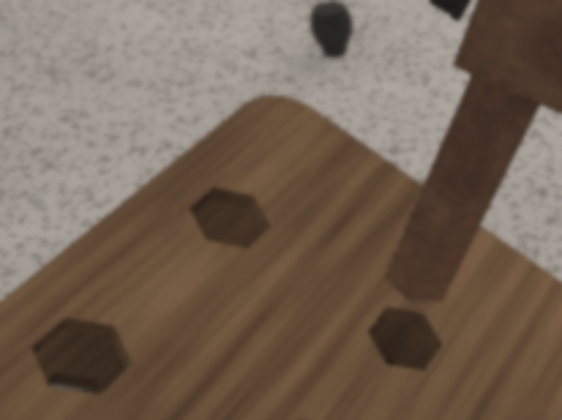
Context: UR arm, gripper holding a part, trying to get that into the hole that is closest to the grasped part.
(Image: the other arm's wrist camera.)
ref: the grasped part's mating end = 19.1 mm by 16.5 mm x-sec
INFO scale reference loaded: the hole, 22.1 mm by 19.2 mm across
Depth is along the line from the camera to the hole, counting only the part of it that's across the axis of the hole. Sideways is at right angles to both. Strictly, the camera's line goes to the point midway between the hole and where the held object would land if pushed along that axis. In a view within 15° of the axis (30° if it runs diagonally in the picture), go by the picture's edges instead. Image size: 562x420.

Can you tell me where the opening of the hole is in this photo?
[405, 338]
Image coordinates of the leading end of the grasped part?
[416, 278]
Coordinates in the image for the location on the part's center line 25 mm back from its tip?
[448, 210]
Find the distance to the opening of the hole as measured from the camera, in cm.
28.4 cm
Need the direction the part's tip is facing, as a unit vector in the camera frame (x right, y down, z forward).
[-0.39, 0.69, 0.61]
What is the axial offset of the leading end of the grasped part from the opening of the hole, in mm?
20
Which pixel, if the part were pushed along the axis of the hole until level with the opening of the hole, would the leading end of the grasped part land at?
[392, 318]
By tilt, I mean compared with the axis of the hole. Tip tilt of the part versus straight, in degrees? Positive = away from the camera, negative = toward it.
-7°
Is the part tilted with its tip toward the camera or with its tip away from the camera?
It's tilted 7° with its tip toward the camera.
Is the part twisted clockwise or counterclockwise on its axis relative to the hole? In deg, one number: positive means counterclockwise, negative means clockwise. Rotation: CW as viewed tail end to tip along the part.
14
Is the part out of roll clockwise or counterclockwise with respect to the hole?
Counterclockwise
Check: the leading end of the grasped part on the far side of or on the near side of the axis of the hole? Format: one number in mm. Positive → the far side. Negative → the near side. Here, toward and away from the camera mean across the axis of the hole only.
3
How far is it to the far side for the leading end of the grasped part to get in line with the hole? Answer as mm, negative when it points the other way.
-3
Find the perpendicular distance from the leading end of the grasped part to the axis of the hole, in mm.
7
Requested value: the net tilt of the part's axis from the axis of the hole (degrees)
9
